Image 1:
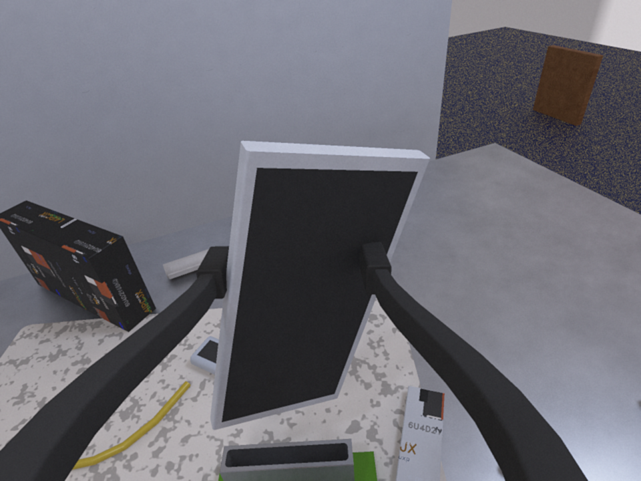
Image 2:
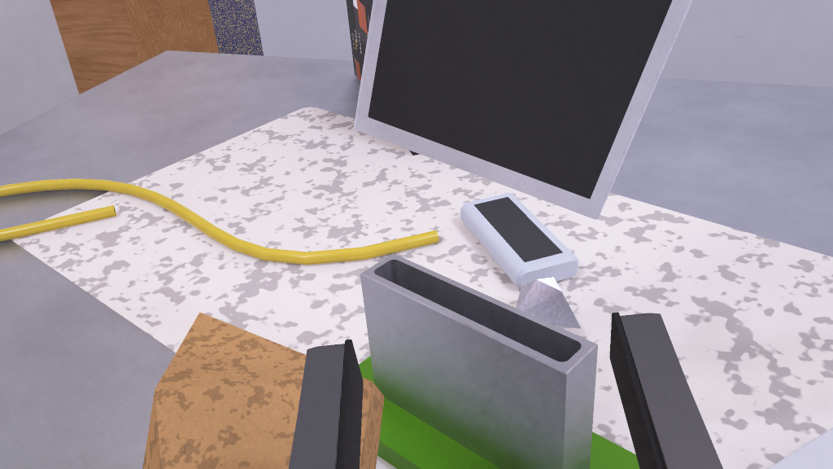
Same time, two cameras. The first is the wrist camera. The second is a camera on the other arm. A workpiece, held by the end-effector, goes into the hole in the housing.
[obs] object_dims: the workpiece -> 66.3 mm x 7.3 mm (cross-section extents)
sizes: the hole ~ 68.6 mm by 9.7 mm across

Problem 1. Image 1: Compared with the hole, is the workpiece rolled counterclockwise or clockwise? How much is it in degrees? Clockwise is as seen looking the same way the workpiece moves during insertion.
Counterclockwise, 22°
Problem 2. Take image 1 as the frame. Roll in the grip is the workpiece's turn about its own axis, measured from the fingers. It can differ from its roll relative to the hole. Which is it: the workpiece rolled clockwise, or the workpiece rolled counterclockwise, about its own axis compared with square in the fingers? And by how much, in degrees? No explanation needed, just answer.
Counterclockwise, 22°
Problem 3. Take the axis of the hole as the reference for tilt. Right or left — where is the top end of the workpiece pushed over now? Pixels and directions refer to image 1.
It is pushed over to the right.
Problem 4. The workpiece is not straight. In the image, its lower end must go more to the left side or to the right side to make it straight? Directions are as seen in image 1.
right
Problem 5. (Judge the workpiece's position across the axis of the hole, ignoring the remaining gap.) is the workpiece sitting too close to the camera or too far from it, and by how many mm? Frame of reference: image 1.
too far from the camera, 4 mm
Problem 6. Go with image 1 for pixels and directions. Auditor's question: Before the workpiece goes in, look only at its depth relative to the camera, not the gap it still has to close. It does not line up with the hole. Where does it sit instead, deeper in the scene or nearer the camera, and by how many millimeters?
Deeper in the scene, 4 mm
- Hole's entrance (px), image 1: (286, 454)
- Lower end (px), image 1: (277, 406)
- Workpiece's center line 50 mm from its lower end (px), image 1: (295, 339)
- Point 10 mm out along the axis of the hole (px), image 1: (284, 446)
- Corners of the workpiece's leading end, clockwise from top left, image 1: (209, 416), (332, 386), (338, 398), (212, 430)
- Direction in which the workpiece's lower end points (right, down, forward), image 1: [-0.21, 0.82, 0.54]
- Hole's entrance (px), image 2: (468, 305)
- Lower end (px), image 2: (475, 166)
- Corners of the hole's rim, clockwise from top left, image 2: (371, 272), (393, 258), (584, 344), (563, 364)
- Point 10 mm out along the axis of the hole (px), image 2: (467, 275)
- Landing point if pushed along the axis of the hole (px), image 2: (480, 298)
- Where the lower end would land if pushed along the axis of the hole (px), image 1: (288, 446)
